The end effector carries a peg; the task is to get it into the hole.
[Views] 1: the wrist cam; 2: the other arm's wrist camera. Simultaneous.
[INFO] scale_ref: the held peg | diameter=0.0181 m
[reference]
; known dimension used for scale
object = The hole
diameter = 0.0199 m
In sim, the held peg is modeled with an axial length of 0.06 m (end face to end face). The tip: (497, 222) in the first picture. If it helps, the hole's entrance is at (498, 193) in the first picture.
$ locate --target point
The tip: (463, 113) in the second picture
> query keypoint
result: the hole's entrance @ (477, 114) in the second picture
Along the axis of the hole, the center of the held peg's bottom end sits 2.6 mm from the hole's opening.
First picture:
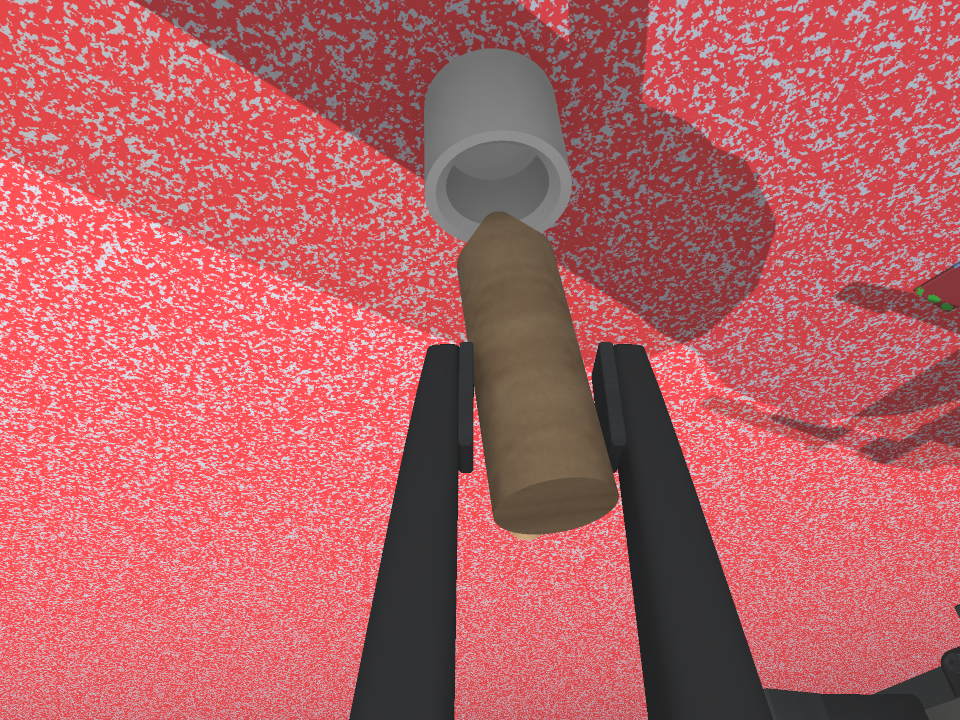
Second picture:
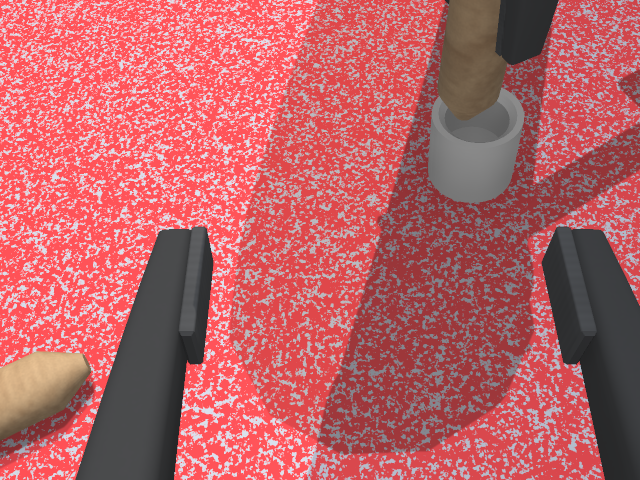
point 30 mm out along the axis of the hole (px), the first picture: (510, 313)
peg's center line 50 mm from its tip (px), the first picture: (543, 445)
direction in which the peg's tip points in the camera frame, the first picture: [-0.12, -0.79, 0.60]
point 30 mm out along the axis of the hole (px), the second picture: (488, 37)
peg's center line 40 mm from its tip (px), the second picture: (483, 10)
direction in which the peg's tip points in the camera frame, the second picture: [0.04, 0.51, 0.86]
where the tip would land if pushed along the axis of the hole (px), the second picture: (462, 119)
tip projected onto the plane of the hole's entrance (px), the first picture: (496, 213)
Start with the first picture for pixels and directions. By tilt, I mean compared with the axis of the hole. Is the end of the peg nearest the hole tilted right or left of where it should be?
left
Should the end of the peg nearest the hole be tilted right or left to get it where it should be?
right
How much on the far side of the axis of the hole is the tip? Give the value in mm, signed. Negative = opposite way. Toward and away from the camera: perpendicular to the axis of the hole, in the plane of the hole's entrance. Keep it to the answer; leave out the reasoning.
5.0
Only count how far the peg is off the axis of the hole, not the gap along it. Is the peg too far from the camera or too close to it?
Too far from the camera, by 5.0 mm.
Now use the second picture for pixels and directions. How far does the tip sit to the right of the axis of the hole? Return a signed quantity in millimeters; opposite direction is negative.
-4.2
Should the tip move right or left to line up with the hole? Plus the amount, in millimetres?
right, 4.2 mm
